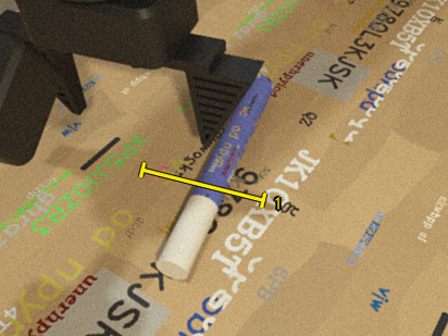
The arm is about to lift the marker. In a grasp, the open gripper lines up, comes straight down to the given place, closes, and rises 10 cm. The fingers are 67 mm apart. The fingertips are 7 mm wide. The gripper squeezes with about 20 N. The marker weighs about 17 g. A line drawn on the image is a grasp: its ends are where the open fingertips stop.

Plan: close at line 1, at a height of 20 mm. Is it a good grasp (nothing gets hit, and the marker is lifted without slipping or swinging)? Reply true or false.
false
